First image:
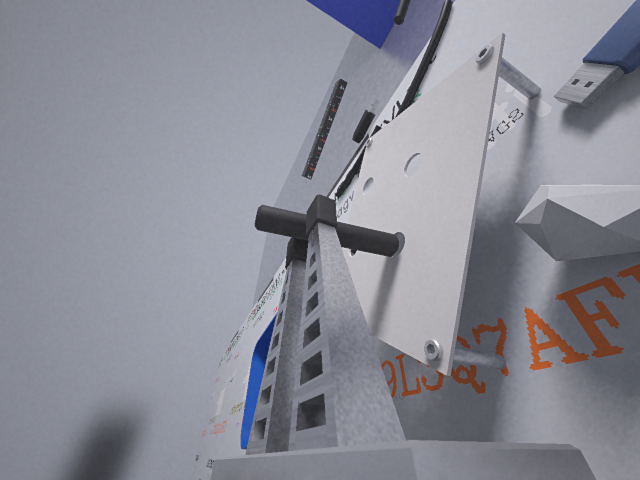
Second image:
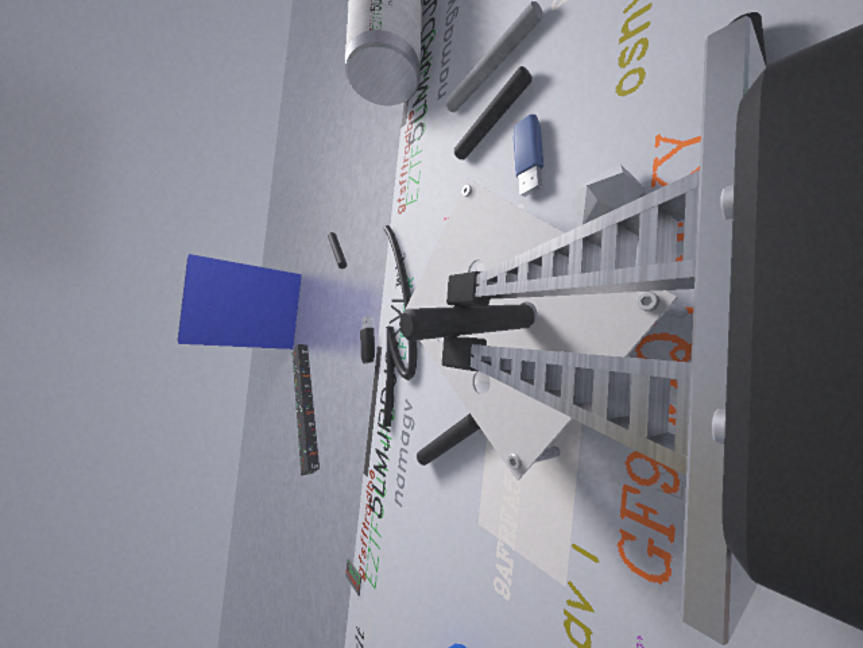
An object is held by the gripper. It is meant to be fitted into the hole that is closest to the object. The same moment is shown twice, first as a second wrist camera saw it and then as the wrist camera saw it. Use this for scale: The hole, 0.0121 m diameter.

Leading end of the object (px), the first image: (394, 246)
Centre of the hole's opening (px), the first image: (395, 244)
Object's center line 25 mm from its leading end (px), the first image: (343, 235)
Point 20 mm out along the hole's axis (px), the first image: (359, 231)
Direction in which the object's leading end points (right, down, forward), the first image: [0.96, 0.19, 0.22]
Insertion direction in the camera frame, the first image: [0.90, 0.29, 0.33]
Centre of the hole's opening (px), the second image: (525, 315)
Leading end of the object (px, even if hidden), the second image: (526, 316)
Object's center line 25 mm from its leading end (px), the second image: (486, 319)
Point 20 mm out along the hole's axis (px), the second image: (495, 309)
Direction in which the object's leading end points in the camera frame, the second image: [0.79, -0.06, 0.61]
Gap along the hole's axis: 0.8 mm
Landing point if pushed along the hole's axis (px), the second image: (527, 316)
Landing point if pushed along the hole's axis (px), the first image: (395, 246)
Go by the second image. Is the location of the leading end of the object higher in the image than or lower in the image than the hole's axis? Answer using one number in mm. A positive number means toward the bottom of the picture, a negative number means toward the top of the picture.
0.3
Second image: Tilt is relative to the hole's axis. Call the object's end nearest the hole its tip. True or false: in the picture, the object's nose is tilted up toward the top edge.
True
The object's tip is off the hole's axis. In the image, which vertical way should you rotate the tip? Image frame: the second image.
Down
